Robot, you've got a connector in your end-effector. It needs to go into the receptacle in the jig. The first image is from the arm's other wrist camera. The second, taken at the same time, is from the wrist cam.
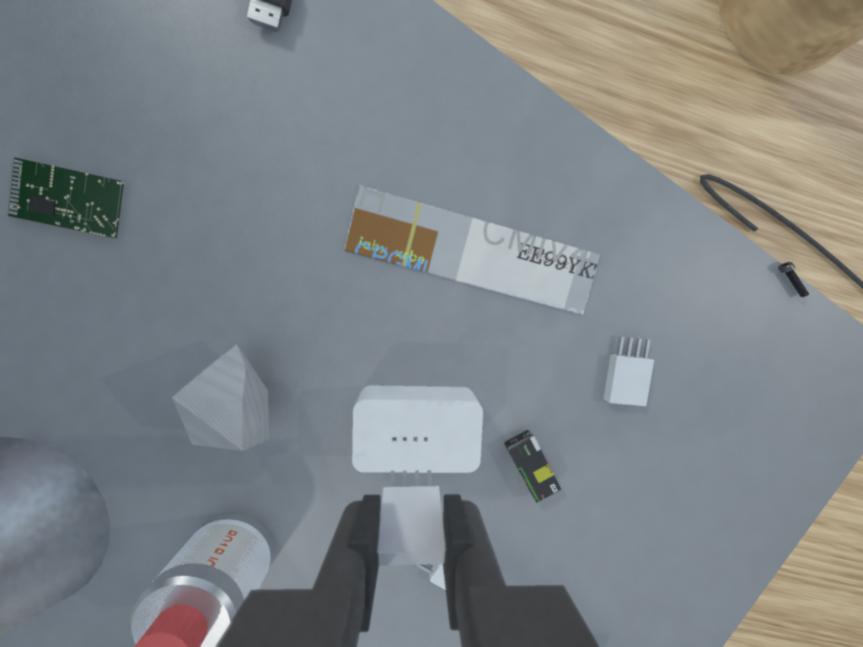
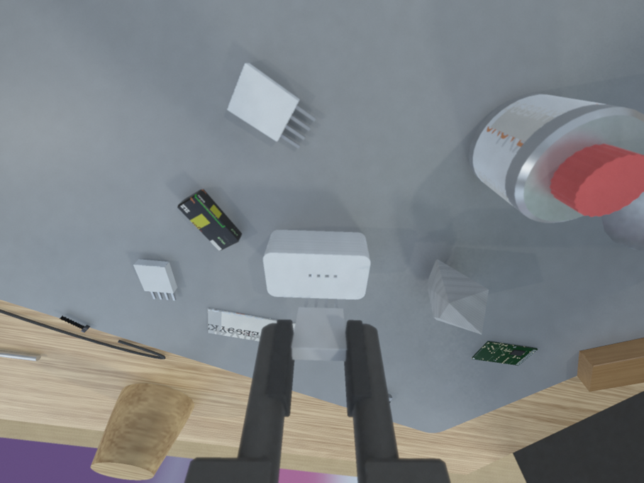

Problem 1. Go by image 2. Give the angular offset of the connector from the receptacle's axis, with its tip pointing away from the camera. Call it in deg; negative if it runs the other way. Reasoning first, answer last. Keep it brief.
Tip at [321, 300]
30 mm back along its center line: [319, 341]
If it were straight, that would be at [319, 353]
The difference has a component of 10.0 px towards the camera
At about 1.37 px/mm, that's 10.0 / 1.37 = 7.3 mm
Its back end leans asin(7.3 / 30) = 14° that way, so its tip points away from the camera
Final answer: 14
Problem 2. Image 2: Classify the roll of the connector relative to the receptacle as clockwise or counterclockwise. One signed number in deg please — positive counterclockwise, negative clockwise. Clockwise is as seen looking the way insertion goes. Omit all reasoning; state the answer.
1
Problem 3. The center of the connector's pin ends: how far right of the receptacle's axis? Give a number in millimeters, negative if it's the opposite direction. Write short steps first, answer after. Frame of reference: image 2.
Tip at [321, 300], receptacle at [322, 276]
Gap along the axis ≈ 22.3 mm
Pushed straight in, it lands at [322, 271]
Its miss has a component of 0.5 px left
Scale that way ≈ 1.67 px/mm
Offset = 0.5 / 1.67 = 0.3 mm
Final answer: -0.3
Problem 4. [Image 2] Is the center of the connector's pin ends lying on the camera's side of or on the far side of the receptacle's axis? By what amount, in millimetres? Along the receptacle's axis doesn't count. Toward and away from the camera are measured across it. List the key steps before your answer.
Image 2: tip at [321, 300], receptacle at [322, 276]
Image 1: tip at [410, 471], receptacle at [410, 439]
Let g be the gap along the axis, d the offset away from image 2's camera, and s the offset to the right in image 2
s ≈ -0.3 mm
In image 2 it looks 12.3 mm out along the axis: 0.68 g + 0.73 d = 12.3
In image 1 it looks 12.8 mm out along the axis: 0.41 g - 0.91 d - 0.04 s = 12.8
Solving: g = 22.4 mm, d = -4.0 mm
Final answer: Camera's side, 4.0 mm
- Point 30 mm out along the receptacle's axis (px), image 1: [410, 472]
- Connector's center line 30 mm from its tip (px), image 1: [411, 538]
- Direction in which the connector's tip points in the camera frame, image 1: [-0.06, -0.34, 0.94]
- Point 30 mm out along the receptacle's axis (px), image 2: [321, 316]
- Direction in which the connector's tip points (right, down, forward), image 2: [0.02, -0.36, 0.93]
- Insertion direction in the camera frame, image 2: [0.02, -0.58, 0.82]
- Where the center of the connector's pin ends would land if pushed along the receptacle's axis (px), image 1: [410, 447]
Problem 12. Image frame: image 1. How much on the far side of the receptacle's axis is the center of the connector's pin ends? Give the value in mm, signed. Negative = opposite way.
4.0
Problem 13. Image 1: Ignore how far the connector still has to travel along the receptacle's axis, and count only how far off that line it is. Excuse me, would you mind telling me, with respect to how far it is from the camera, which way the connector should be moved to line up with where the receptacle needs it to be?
Nearer the camera
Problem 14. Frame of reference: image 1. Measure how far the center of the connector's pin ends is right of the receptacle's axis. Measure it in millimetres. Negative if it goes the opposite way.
0.2
